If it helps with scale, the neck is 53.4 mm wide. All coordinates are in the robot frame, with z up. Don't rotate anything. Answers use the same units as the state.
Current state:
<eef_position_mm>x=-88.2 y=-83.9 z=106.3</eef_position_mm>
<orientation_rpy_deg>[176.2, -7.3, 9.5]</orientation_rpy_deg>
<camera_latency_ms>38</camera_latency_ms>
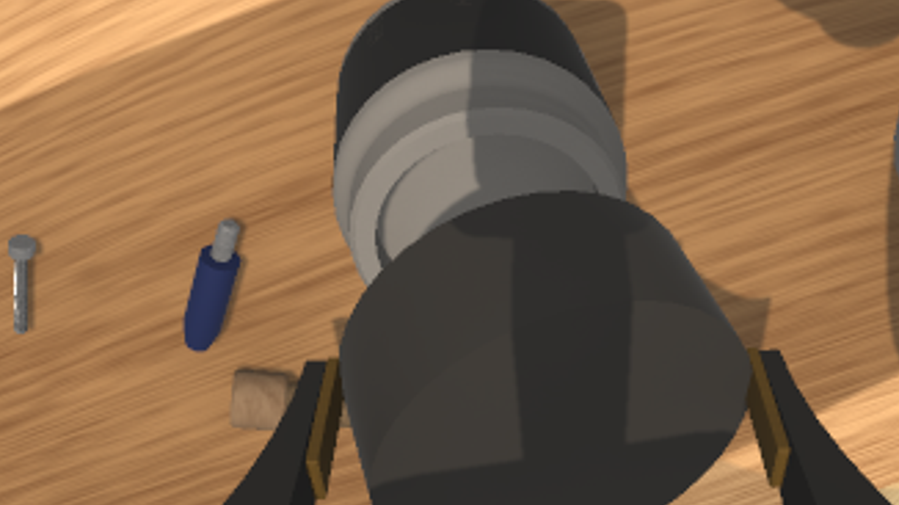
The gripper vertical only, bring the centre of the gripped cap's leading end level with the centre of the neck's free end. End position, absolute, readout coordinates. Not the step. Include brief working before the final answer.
Now at x=-88.2 y=-83.9 z=106.3
Move by x=0.0 y=0.0 z=-35.6
x: -88.2 + 0.0 = -88.2
y: -83.9 + 0.0 = -83.9
z: 106.3 - 35.6 = 70.7
Answer: x=-88.2 y=-83.9 z=70.7
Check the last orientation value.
[176.2, -7.3, 9.5]
